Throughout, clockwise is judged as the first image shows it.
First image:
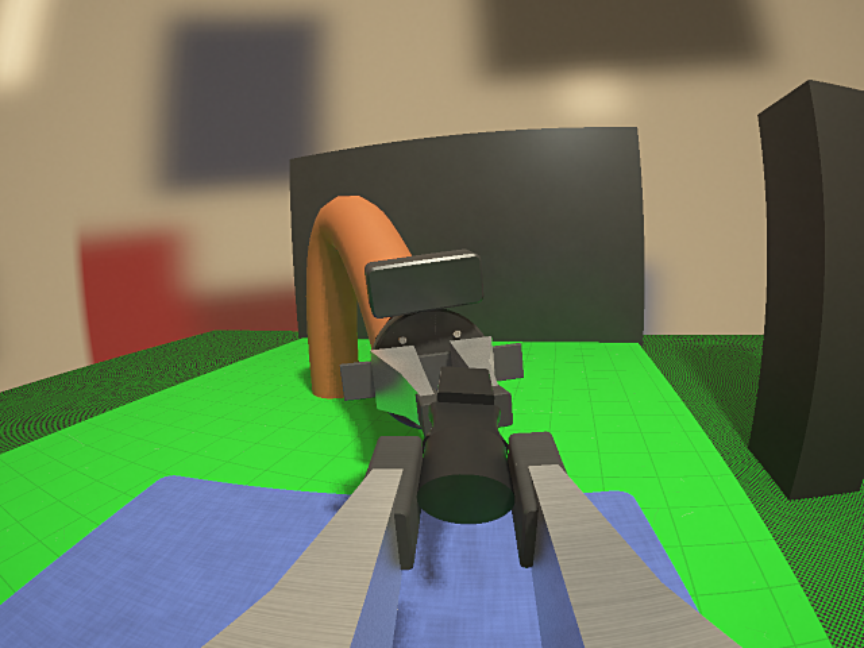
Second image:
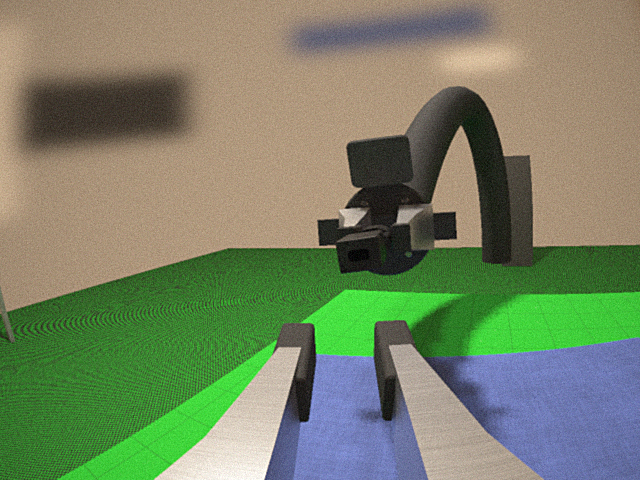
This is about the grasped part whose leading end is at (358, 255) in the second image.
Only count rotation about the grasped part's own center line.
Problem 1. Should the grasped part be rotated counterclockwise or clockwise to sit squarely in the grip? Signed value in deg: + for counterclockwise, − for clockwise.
5
